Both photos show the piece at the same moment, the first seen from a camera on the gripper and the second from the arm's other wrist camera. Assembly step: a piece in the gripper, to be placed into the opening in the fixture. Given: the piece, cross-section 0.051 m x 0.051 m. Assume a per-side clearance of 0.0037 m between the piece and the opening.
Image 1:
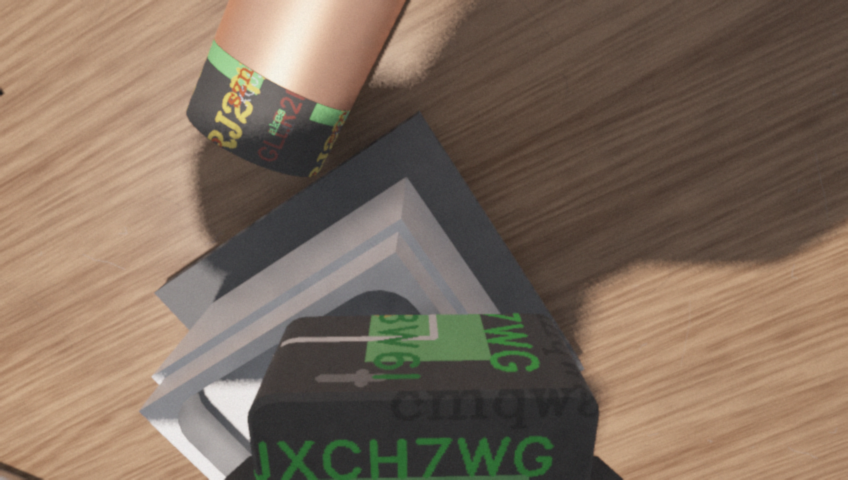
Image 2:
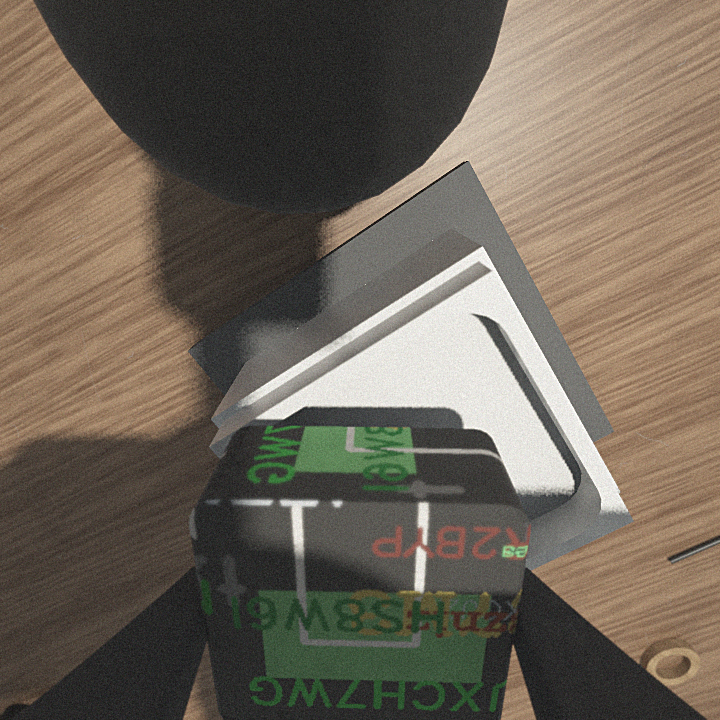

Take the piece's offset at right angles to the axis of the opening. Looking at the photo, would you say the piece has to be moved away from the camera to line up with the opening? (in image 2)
No
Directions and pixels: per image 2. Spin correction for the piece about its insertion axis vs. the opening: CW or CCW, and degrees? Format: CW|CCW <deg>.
CCW 33
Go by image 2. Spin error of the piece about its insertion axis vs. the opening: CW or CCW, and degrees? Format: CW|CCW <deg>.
CW 33
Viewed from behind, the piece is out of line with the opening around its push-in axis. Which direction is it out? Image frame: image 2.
Clockwise
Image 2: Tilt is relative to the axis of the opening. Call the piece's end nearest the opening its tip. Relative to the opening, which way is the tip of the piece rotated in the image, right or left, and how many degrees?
Right, 2 degrees
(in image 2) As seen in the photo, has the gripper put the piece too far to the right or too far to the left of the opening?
It has put it too far to the left.
